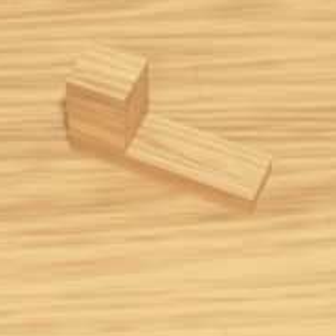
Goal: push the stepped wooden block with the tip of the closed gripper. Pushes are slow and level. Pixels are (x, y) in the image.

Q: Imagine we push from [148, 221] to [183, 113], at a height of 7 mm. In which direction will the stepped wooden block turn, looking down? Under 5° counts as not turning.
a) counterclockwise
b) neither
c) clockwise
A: a
